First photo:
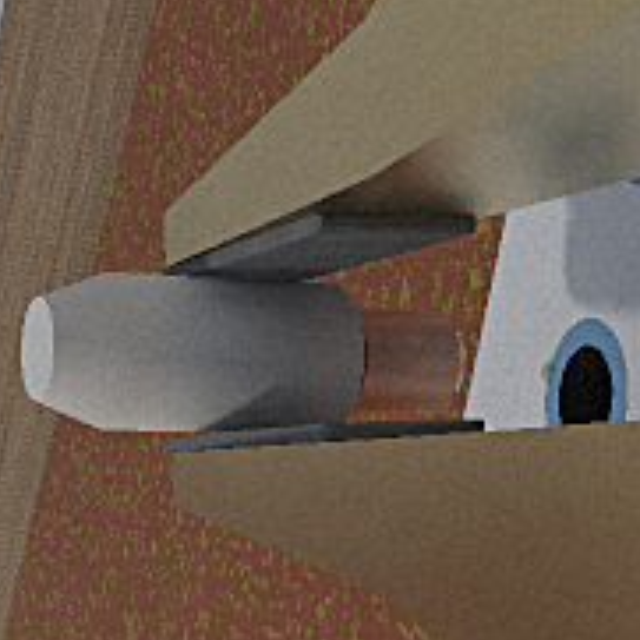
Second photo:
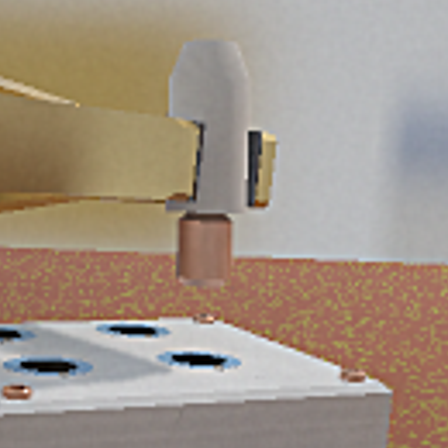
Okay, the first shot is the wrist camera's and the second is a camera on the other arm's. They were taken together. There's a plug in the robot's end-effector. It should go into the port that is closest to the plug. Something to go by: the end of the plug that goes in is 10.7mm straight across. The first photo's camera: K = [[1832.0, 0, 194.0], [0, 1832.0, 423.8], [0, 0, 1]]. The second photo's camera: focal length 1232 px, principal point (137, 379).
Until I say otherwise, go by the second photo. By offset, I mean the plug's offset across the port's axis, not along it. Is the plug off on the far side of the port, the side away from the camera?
No
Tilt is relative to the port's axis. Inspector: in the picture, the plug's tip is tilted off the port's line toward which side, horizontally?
Right
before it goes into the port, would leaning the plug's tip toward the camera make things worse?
yes
